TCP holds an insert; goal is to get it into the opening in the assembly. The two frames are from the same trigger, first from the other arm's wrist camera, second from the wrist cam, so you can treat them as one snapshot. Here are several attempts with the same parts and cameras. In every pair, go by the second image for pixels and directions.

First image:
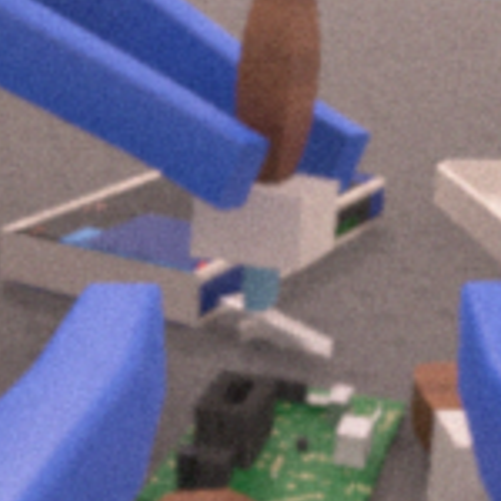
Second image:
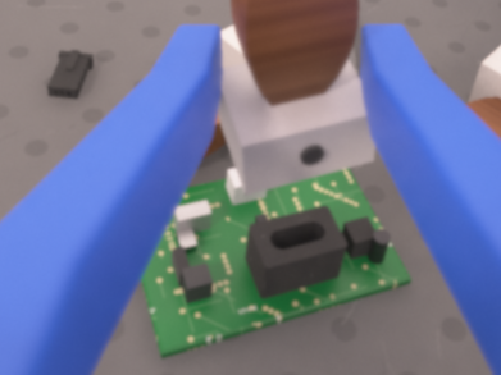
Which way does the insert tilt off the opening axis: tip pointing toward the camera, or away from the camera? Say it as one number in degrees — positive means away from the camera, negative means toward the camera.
3

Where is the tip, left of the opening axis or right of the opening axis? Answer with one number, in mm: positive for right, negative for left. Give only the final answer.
-3.5

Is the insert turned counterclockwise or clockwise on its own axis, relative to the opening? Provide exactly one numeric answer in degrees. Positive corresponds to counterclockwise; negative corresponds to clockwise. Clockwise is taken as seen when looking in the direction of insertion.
-3

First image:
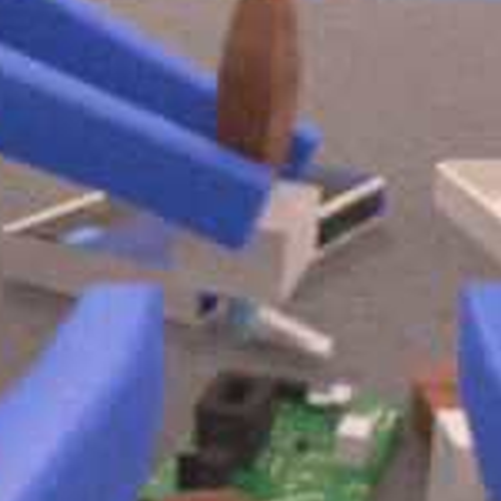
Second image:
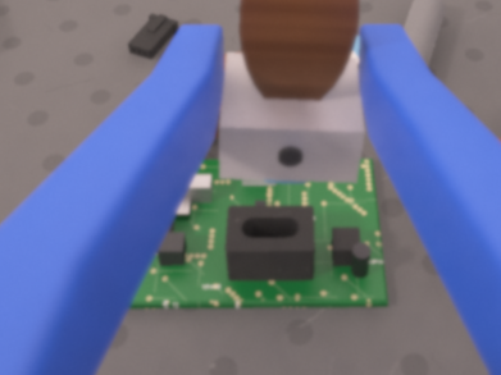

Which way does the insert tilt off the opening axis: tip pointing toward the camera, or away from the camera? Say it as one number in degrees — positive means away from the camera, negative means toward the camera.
-2

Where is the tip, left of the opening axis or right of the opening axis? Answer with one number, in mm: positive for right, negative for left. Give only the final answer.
3.8

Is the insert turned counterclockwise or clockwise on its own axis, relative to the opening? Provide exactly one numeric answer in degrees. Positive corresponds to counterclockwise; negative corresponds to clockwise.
0

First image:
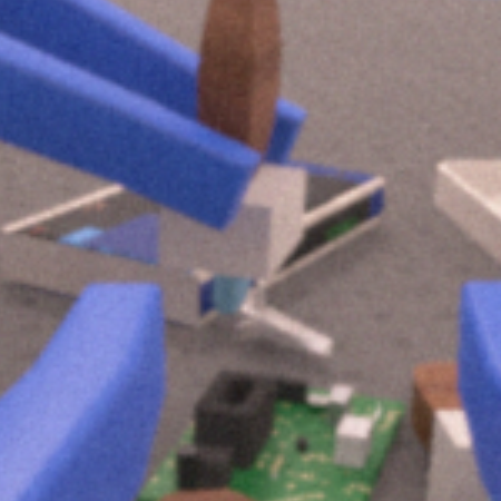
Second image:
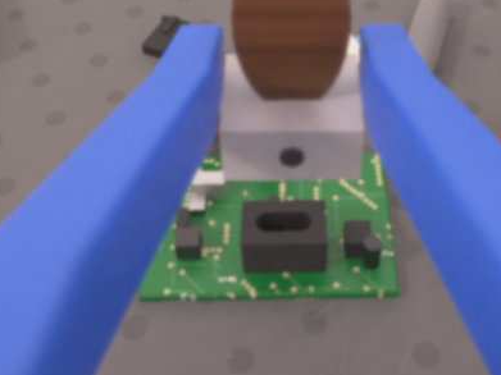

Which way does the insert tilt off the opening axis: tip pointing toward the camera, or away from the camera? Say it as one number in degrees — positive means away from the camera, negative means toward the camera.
0

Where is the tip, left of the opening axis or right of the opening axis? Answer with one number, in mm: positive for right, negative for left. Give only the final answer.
2.4

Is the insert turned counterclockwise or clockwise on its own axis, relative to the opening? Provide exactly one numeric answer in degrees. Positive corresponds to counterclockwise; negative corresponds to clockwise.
0

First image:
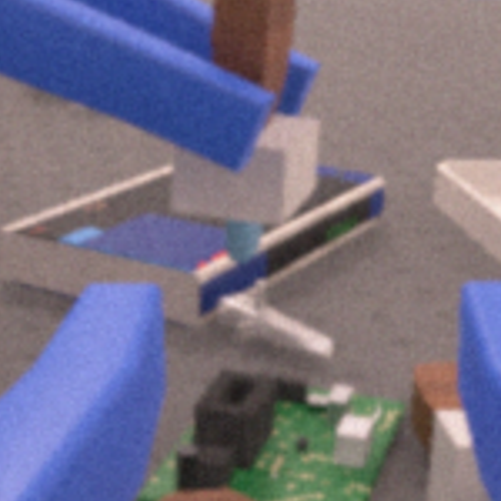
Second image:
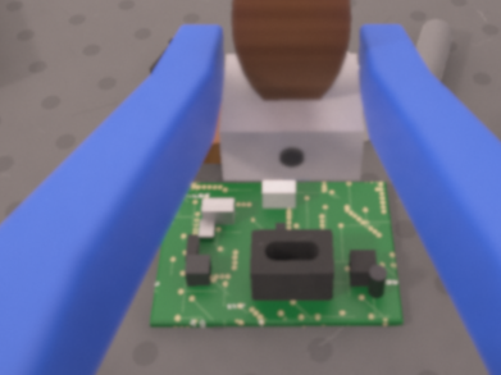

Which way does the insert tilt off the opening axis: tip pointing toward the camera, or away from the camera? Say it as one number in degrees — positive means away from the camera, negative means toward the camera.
0

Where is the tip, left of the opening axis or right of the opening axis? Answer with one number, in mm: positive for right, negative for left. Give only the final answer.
0.0

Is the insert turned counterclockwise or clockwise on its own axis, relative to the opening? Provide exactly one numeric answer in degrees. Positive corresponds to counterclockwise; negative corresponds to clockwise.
0

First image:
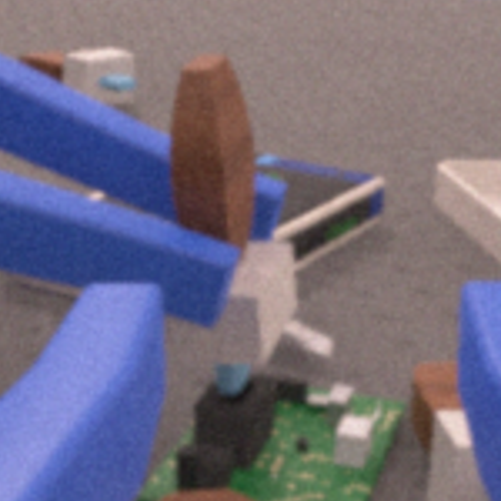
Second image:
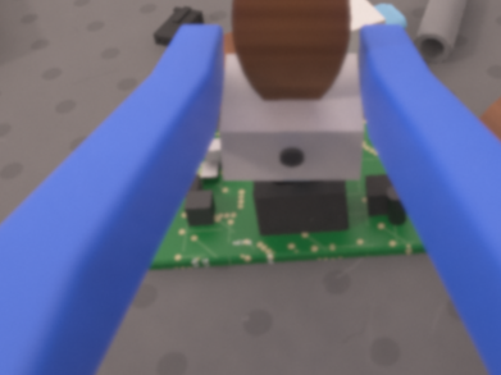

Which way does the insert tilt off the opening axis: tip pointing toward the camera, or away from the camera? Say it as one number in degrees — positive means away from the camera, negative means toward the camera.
7

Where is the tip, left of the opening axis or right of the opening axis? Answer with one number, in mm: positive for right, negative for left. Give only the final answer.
-1.6

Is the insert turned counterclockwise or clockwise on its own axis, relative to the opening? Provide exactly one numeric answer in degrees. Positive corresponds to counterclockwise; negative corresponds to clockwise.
0
